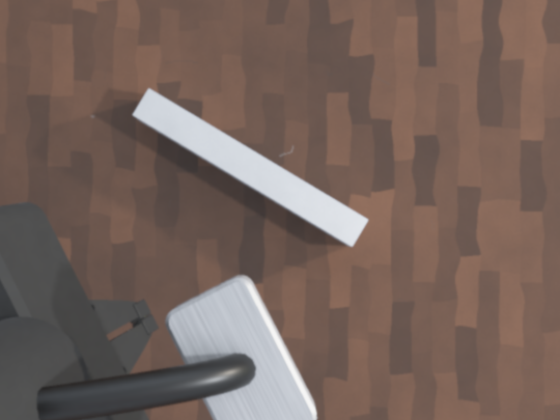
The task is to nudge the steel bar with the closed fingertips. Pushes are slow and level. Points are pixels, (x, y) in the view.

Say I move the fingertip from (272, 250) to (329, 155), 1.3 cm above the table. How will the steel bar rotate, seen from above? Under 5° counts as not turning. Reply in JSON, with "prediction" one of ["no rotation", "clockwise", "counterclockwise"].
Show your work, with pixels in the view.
In the view, it goes mostly up.
The center of mass is at (250, 169).
The push's line passes right of the center of mass.
Pushing up, right of the center of mass, turns it counterclockwise.
Answer: {"prediction": "counterclockwise"}
